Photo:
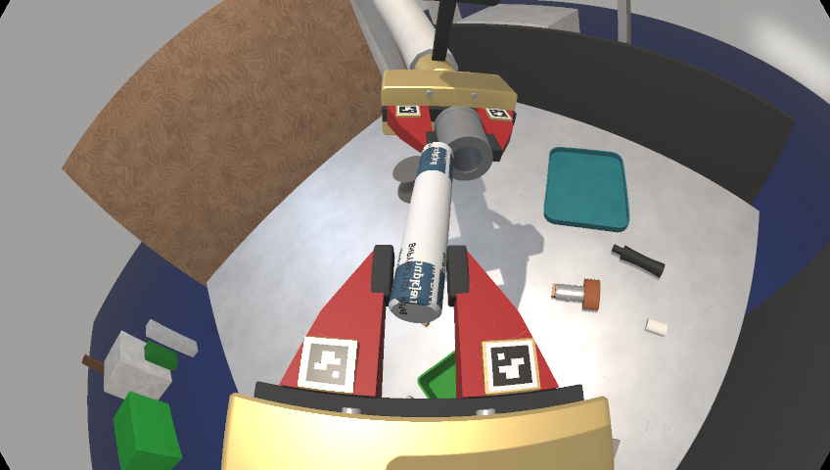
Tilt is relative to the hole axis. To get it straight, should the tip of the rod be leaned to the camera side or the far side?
Lean it 2° to the camera side.

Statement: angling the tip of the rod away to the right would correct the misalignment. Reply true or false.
false

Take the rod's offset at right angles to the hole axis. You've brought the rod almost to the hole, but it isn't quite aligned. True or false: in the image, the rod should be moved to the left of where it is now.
False

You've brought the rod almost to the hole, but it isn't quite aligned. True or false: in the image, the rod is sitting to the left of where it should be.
True

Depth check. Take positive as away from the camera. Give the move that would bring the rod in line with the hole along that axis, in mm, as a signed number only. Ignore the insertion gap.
+7.8
